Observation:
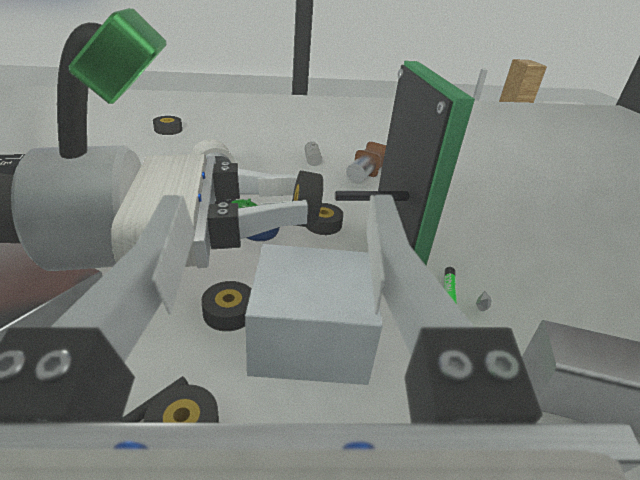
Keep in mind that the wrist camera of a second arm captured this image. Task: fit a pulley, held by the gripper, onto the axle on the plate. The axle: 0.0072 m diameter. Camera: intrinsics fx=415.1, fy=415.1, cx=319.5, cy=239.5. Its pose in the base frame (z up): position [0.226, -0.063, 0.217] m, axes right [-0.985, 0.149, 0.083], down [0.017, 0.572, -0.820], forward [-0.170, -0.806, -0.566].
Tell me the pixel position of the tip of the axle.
x=335, y=195
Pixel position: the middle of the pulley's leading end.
x=316, y=201
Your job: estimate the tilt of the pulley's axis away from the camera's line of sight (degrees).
80
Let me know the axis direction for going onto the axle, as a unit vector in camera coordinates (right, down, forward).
[0.99, -0.02, 0.17]
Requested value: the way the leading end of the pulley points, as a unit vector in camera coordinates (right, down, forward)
[0.97, 0.15, 0.20]
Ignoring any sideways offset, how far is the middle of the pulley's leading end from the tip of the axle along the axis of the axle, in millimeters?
14.7 mm
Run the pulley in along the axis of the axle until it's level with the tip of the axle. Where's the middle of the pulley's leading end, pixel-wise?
x=338, y=201
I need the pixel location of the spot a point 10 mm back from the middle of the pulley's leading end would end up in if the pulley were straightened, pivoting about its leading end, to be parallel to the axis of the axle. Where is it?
x=302, y=201
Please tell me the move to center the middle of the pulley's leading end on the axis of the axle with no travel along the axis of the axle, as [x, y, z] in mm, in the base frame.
[0.0, -10.4, -1.5]
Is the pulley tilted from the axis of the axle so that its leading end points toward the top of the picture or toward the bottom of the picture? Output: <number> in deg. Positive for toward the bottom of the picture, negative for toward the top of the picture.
10
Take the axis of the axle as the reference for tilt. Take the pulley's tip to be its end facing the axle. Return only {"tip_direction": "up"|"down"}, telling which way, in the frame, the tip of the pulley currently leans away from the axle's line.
{"tip_direction": "down"}
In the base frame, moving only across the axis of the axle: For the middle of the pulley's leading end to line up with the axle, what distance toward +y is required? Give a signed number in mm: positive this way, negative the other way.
-10.4
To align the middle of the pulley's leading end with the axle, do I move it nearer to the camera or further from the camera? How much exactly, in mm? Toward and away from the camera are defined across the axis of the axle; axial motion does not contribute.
Unclear from this view: somewhere between 5.0 mm further and 19.0 mm further. I'd look again from closer, or from another side.
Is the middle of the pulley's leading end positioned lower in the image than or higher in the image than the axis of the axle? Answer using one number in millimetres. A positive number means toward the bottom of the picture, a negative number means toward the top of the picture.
3.8
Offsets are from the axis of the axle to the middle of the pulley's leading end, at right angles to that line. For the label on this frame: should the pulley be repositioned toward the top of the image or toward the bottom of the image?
Top
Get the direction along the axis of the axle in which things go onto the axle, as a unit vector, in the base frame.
[-1.00, 0.00, 0.00]
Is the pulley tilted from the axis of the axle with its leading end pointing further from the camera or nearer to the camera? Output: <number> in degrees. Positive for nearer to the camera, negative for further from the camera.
-1
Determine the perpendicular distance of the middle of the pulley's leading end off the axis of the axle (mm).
10.5
